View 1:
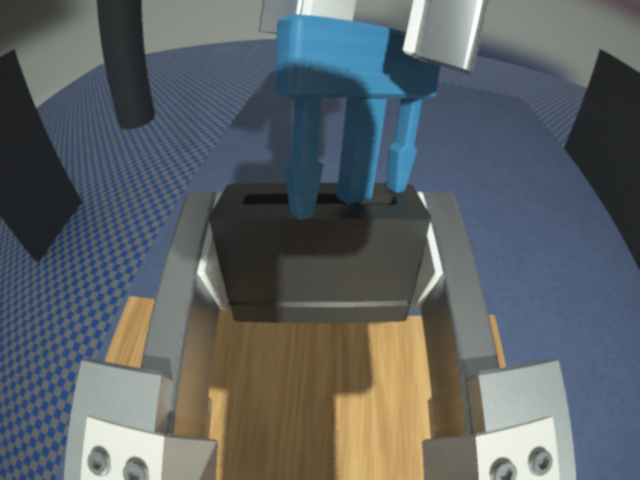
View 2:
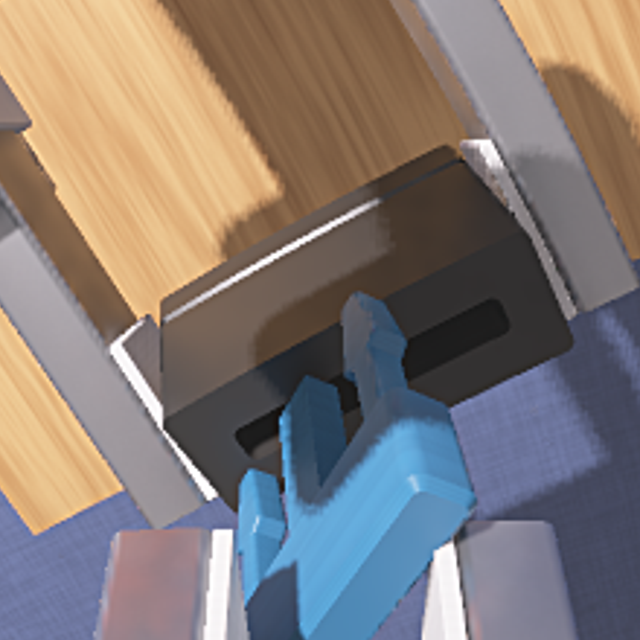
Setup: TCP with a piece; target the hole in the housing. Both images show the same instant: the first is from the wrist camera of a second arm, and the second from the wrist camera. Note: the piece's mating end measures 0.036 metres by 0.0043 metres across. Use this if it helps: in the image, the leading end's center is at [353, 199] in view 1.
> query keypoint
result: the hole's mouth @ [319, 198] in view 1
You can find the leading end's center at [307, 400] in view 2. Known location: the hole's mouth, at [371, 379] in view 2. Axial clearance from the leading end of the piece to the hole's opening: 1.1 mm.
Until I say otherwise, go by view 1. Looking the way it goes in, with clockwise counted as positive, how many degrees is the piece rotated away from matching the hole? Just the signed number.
-35
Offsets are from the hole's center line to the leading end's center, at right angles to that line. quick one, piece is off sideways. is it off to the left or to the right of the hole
to the right
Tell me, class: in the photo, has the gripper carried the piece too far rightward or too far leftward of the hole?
It has carried it too far rightward.
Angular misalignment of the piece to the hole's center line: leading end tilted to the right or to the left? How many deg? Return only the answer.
Left, 4 degrees
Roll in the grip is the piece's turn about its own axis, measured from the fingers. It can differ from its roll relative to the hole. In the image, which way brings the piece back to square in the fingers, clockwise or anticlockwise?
anticlockwise
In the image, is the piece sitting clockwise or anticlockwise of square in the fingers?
clockwise
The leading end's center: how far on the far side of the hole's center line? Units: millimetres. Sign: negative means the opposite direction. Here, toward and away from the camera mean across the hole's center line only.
-2
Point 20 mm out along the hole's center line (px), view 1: [319, 116]
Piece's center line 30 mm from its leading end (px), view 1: [370, 68]
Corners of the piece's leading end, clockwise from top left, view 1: [288, 210], [394, 183], [406, 190], [299, 220]
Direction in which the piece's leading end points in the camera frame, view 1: [-0.07, 0.82, 0.57]
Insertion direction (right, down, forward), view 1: [0.00, 0.82, 0.57]
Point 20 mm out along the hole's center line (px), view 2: [404, 476]
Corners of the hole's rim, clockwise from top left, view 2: [230, 433], [497, 294], [513, 329], [253, 462]
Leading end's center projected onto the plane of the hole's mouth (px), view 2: [306, 395]
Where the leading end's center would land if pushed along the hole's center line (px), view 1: [353, 203]
